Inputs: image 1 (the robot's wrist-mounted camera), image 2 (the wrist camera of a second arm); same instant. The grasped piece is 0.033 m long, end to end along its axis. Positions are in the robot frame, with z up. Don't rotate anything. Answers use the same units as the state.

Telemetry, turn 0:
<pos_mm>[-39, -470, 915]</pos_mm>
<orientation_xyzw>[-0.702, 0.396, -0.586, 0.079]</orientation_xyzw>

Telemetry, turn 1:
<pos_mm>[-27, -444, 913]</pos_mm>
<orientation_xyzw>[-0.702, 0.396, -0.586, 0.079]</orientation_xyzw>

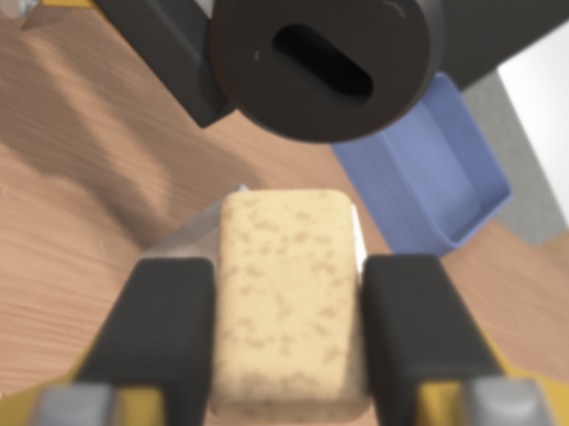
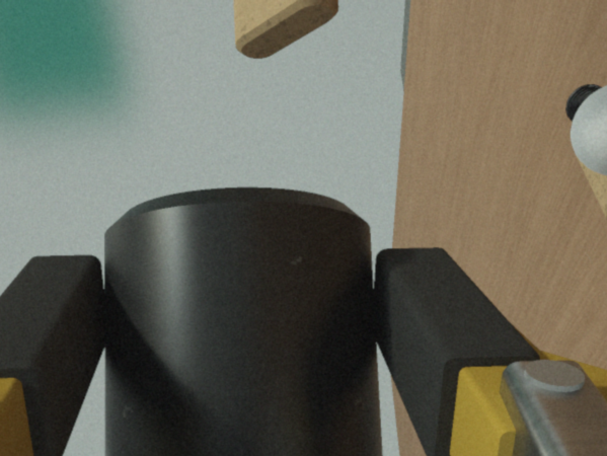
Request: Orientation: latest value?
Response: [-0.702, 0.396, -0.586, 0.079]
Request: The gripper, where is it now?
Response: [-27, -444, 913]
